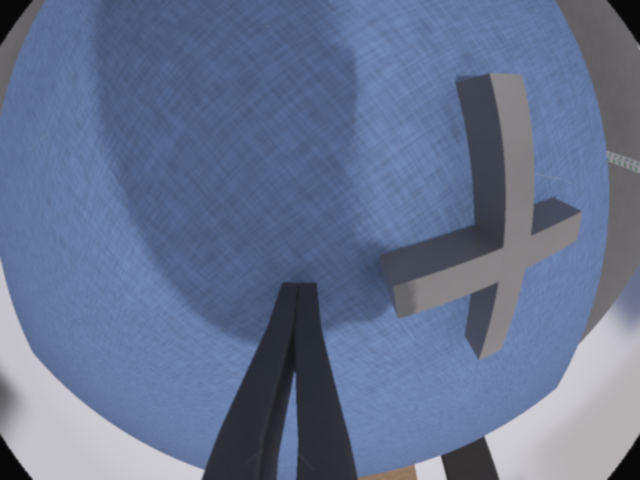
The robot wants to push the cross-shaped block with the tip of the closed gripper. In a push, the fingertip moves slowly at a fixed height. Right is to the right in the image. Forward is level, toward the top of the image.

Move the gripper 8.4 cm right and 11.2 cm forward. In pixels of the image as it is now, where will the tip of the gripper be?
(487, 79)

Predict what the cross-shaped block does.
It slides, and turns clockwise by about 15° (seen from above).

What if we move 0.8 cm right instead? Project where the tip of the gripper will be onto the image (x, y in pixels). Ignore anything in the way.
(315, 300)
